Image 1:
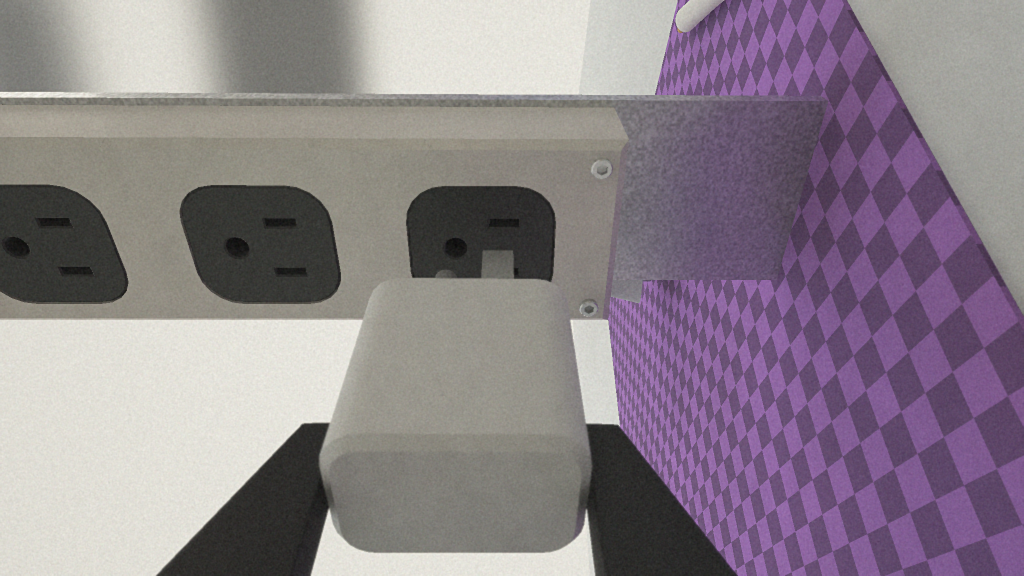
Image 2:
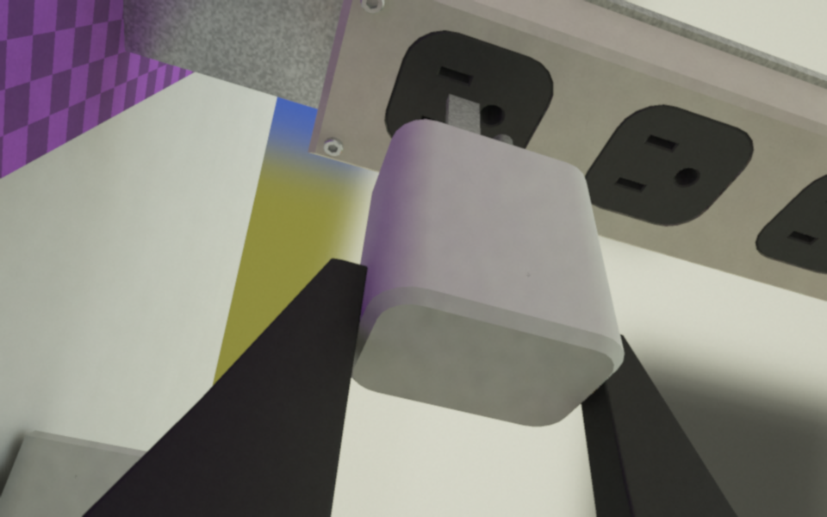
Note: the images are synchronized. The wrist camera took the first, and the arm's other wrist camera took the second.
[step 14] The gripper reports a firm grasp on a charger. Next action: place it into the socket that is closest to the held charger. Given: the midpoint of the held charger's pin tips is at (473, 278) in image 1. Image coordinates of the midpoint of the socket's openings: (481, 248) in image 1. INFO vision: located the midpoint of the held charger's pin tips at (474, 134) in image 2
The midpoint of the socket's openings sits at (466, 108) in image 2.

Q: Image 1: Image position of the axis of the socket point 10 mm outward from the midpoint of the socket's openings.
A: (480, 272)
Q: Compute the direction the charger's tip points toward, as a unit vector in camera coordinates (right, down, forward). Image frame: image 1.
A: [-0.01, -0.55, 0.83]
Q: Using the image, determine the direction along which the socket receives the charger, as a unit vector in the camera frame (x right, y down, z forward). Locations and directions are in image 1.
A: [-0.01, -0.55, 0.83]
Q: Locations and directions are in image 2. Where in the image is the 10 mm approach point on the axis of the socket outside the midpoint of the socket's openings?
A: (466, 134)
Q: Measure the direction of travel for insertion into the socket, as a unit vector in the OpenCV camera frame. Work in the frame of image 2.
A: [0.06, -0.72, 0.69]
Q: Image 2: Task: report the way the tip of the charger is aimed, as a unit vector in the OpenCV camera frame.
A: [0.06, -0.72, 0.69]
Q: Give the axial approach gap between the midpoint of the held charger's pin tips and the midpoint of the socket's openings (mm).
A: 10.8 mm
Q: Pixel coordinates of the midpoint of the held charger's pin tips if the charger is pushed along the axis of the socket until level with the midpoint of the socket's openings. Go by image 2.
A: (474, 105)
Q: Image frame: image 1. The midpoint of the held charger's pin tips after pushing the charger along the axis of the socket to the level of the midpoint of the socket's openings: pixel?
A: (475, 252)
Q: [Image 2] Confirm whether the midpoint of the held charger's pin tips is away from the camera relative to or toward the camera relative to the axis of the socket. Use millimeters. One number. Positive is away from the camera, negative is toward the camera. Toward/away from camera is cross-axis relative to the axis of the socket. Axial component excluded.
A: -0.5
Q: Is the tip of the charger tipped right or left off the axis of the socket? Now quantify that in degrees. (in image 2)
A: Right, 0.1°
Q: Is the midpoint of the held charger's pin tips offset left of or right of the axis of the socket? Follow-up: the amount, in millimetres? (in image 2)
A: Right, 1.6 mm
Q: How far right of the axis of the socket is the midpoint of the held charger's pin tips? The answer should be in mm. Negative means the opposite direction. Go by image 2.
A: 1.6
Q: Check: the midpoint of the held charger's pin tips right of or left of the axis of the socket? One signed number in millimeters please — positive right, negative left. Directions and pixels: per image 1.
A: -1.3
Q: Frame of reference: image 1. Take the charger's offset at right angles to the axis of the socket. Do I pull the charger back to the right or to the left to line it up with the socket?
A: right
